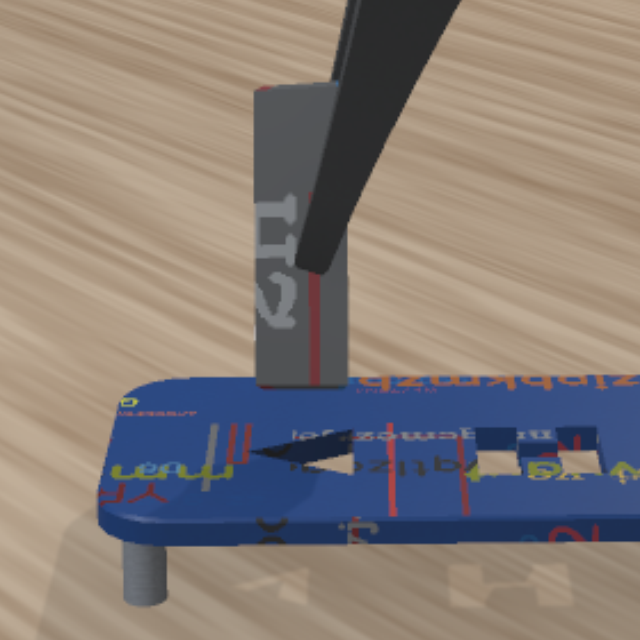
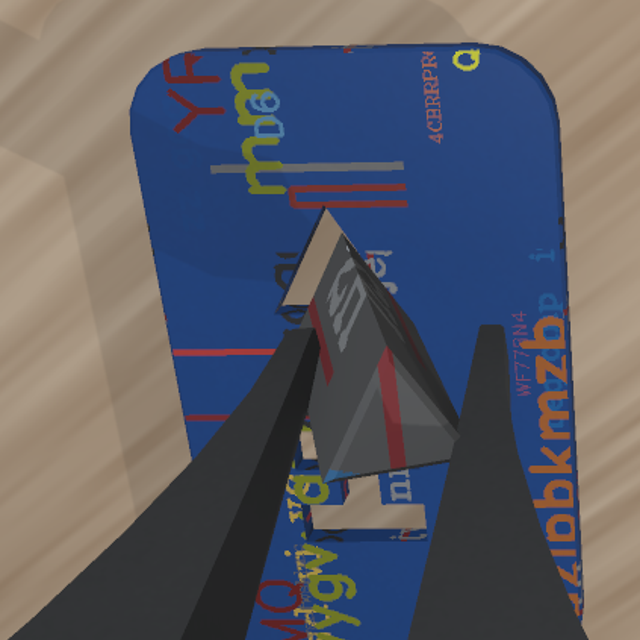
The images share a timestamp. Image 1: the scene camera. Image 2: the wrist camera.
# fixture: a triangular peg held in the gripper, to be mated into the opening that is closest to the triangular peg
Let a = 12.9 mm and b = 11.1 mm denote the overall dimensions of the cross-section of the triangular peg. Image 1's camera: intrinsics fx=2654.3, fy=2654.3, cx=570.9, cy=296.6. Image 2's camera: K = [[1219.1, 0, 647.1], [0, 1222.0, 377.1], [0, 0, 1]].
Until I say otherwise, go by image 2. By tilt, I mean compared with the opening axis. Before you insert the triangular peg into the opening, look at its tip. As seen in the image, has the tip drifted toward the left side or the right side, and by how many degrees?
The left side, 20 degrees
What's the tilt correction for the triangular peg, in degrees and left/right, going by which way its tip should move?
20° right
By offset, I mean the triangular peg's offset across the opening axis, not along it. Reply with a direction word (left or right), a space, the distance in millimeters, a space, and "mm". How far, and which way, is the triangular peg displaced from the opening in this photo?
right 3.6 mm
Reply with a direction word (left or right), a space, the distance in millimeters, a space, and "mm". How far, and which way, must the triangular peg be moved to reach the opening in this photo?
left 3.6 mm
